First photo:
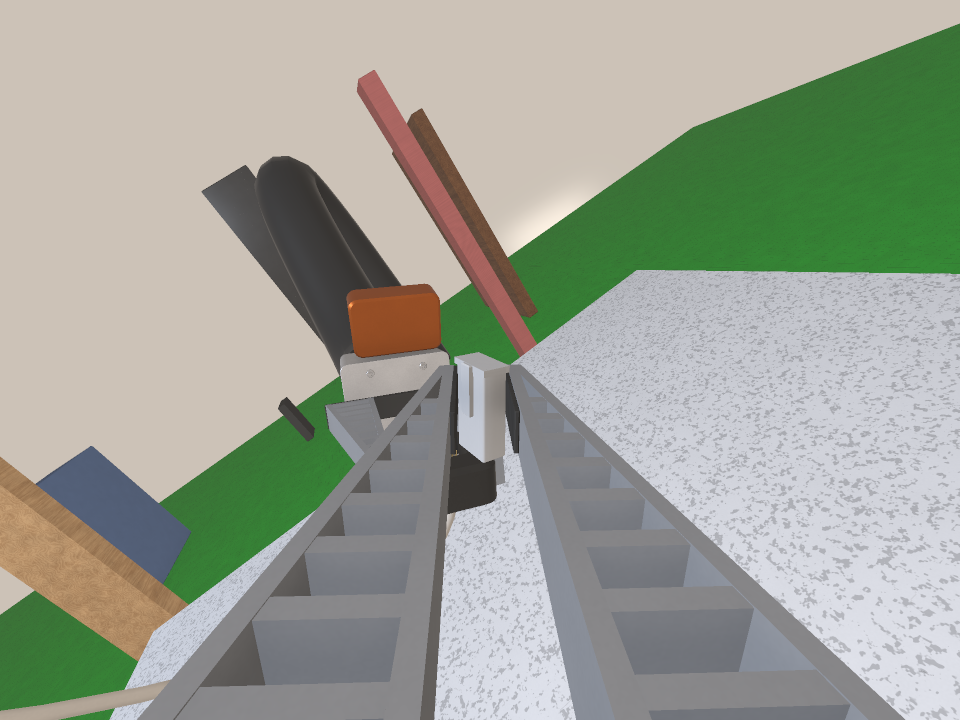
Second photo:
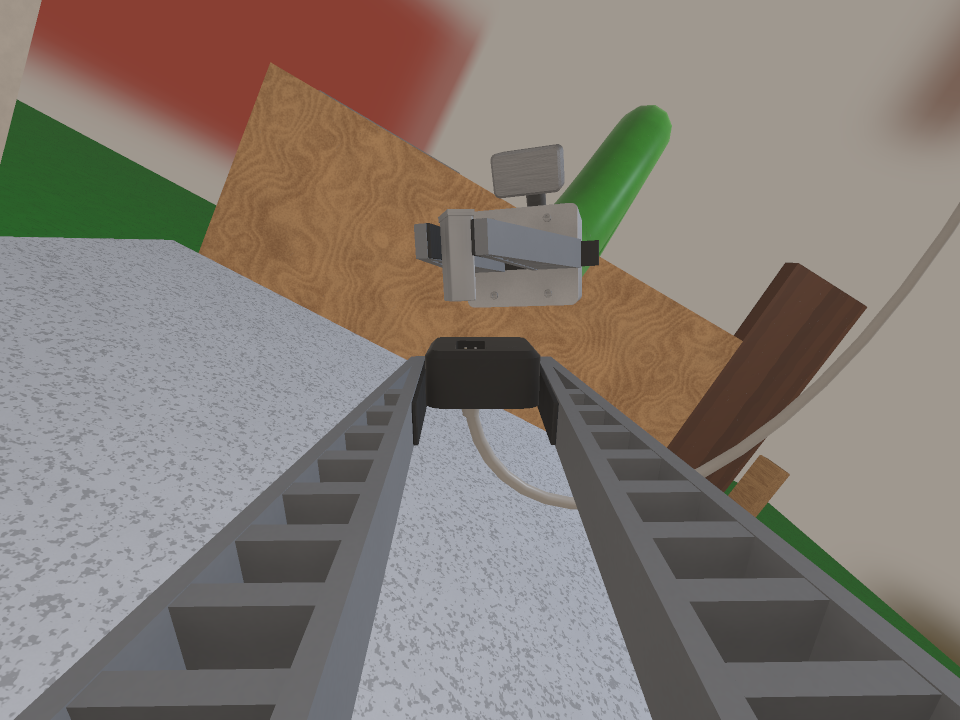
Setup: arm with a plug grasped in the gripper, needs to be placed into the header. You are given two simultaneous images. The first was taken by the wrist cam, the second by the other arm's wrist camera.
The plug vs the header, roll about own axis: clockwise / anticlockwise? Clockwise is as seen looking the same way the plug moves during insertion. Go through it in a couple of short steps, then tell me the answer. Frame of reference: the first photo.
Across its leading end, its midline runs from x=470, y=453 to x=492, y=445
Matched to the header, that would run from x=468, y=451 to x=493, y=447
So it's rolled about 15° anticlockwise
Final answer: anticlockwise
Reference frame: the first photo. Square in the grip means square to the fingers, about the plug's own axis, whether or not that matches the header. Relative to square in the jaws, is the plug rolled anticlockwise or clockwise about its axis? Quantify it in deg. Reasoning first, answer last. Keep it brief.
Across its leading end, its midline runs from x=470, y=453 to x=492, y=445
Square in the fingers, that would run from x=468, y=449 to x=494, y=449
So it's rolled about 32° anticlockwise
Final answer: 32° anticlockwise
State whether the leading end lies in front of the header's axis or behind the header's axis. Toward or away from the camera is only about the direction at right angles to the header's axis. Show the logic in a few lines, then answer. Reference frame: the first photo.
The first photo: leading end at x=481, y=449, header at x=450, y=446
The second photo: leading end at x=459, y=300, header at x=470, y=344
Let g be the gap along the axis, d the offset away from the first photo's camera, and s the offset to the right in the first photo
s ≈ 10.6 mm
In the first photo it looks -2.0 mm out along the axis: 0.88 g + 0.47 d - 0.02 s = -2.0
In the second photo it looks 15.7 mm out along the axis: 0.99 g - 0.16 d + 0.04 s = 15.7
Solving: g = 11.4 mm, d = -25.1 mm
Final answer: in front
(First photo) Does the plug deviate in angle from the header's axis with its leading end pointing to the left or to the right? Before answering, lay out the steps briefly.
Leading end at x=481, y=449
20 mm back along its center line: x=481, y=391
If it were straight, that would be at x=477, y=391
The difference has a component of 3.3 px to the right
At about 3.26 px/mm, that's 3.3 / 3.26 = 1.0 mm
Its rear end leans asin(1.0 / 20) = 3° that way, so its leading end points to the left
Final answer: left
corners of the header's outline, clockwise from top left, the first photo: x=434, y=439, x=456, y=435, x=467, y=453, x=444, y=458
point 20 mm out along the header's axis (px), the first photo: x=446, y=397
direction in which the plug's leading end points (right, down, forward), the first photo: [0.00, 0.95, 0.30]
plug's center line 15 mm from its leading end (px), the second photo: x=457, y=257
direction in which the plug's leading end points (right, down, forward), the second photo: [0.04, 0.98, 0.17]
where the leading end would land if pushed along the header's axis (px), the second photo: x=459, y=332
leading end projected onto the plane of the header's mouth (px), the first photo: x=483, y=480
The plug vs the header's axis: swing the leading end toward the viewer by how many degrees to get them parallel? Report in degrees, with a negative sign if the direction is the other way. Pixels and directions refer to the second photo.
-2
